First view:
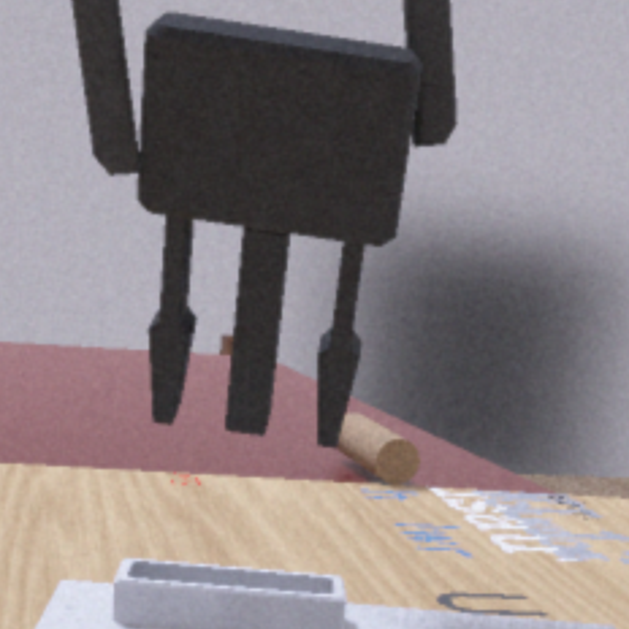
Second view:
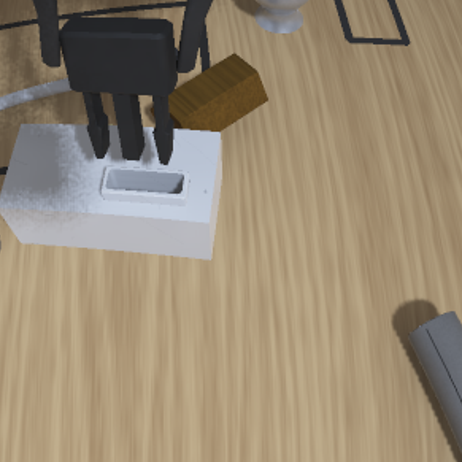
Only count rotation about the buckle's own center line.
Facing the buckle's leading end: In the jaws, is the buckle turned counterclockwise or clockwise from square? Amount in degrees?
Counterclockwise, 14.8 degrees
